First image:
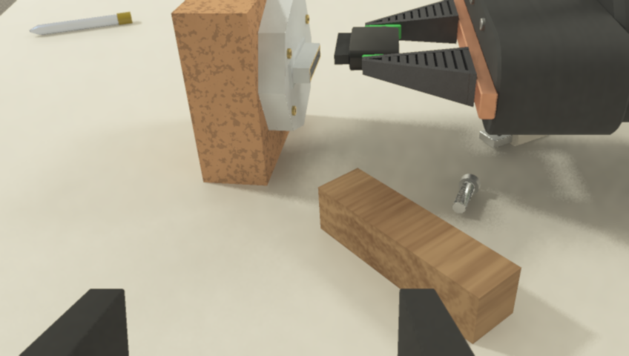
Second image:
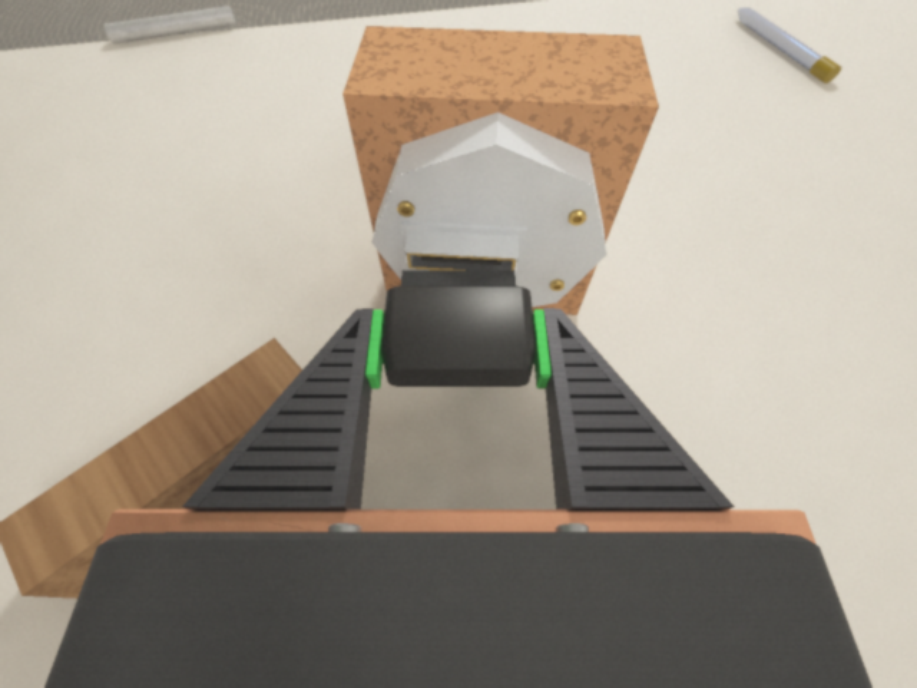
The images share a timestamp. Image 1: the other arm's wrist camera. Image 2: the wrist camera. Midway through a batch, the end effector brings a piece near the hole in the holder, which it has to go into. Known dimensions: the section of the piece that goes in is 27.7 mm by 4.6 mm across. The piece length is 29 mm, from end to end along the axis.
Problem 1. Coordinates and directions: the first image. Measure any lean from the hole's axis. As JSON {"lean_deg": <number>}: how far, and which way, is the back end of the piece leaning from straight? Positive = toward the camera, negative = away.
{"lean_deg": -3.6}
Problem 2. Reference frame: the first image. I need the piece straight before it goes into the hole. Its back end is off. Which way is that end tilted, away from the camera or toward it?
Away from the camera.
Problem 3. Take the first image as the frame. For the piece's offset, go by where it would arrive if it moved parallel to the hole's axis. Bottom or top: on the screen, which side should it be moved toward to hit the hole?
bottom
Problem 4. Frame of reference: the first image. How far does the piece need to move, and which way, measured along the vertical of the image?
6.7 mm toward the bottom
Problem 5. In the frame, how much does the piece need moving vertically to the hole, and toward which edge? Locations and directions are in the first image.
6.7 mm, toward the bottom edge
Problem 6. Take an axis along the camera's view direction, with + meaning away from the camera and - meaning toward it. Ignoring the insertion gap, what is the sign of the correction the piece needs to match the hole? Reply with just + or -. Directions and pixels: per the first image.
+
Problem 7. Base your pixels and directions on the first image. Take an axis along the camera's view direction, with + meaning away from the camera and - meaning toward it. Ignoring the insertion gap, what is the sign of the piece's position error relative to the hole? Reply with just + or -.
-
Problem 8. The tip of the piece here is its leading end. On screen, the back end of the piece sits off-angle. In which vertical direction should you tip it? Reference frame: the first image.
Down
